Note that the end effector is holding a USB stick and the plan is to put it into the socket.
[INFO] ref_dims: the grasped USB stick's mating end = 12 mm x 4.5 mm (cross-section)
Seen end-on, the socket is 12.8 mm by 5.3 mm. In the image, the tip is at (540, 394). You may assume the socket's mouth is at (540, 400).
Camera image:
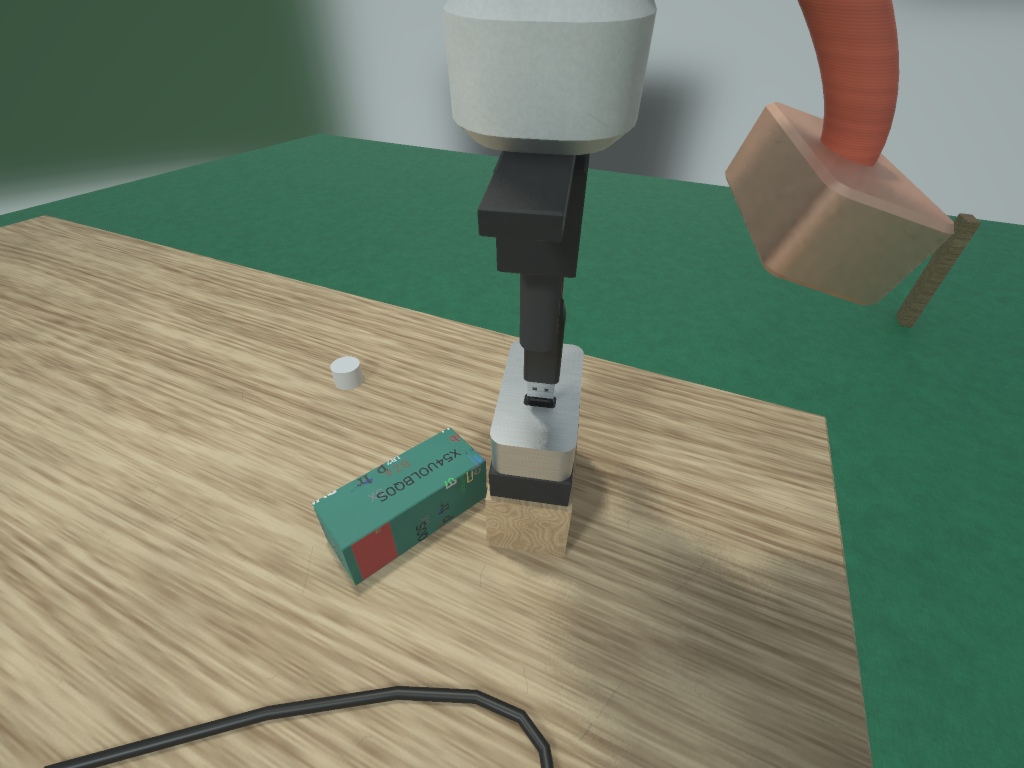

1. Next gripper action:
It's lined up and straight, so guide it straight in.

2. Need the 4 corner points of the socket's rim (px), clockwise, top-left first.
(527, 395), (554, 398), (553, 406), (525, 403)

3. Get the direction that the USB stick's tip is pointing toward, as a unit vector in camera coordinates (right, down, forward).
[0.01, 0.68, 0.74]

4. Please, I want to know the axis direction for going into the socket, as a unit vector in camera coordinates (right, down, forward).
[0.00, 0.68, 0.73]

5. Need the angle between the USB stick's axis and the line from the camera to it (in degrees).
41

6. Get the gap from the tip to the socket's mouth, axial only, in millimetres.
4.9

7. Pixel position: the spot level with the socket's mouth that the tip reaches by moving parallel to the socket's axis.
(540, 401)
